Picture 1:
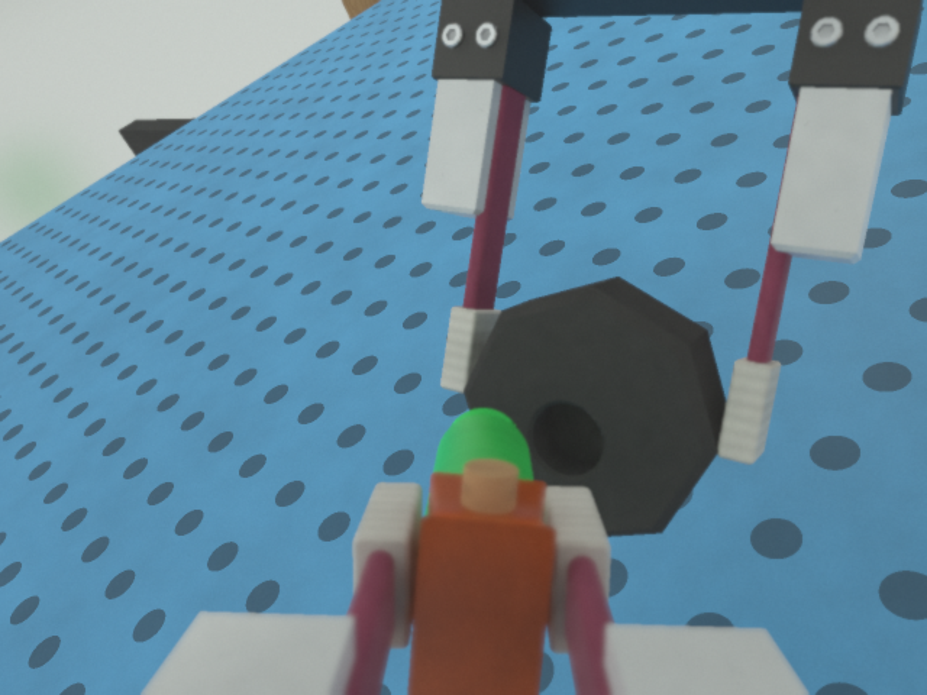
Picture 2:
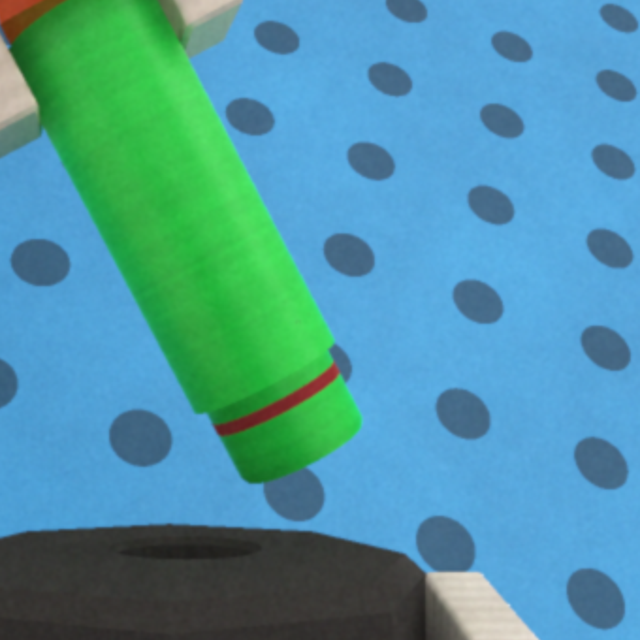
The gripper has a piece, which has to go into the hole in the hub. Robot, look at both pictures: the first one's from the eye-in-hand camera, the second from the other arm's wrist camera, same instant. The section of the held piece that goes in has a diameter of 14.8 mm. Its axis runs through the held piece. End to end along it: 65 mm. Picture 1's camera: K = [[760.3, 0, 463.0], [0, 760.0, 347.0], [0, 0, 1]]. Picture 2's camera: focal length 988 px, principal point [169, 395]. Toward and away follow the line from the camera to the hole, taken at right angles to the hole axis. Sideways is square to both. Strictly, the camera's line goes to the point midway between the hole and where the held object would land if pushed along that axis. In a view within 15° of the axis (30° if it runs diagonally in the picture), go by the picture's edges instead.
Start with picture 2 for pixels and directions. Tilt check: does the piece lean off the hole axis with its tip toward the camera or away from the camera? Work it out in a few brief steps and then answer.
If it were straight, the piece would be seen about 87° from end-on
It's seen about 78° from end-on
Its rear end leans 87 - 78 = 9° toward the camera, so its tip points away from the camera
Answer: away
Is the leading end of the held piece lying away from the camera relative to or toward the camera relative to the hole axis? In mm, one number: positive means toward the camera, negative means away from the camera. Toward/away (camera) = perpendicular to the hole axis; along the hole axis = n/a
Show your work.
Picture 2: tip at [303, 451], hole at [185, 547]
Picture 1: tip at [483, 443], hole at [565, 441]
Let g be the gap along the axis, d the offset away from picture 2's camera, and s the offset to the right in picture 2
s ≈ 12.8 mm
In picture 2 it looks 10.3 mm out along the axis: 0.99 g + 0.15 d - 0.01 s = 10.3
In picture 1 it looks 12.7 mm out along the axis: 0.51 g + 0.7 d + 0.51 s = 12.7
Solving: g = 10.3 mm, d = 1.3 mm
Answer: -1.3
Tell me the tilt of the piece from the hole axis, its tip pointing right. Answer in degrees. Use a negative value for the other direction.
27
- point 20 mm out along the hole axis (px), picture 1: [520, 477]
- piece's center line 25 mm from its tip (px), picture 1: [482, 490]
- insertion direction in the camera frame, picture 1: [0.51, -0.22, 0.84]
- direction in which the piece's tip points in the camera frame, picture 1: [0.03, -0.18, 0.98]
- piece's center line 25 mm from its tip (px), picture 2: [196, 247]
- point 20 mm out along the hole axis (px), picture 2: [185, 363]
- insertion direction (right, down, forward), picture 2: [0.00, 1.00, 0.00]
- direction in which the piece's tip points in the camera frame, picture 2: [0.47, 0.88, 0.10]
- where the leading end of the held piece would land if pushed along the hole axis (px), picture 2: [303, 546]
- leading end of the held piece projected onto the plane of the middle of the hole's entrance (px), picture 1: [507, 427]
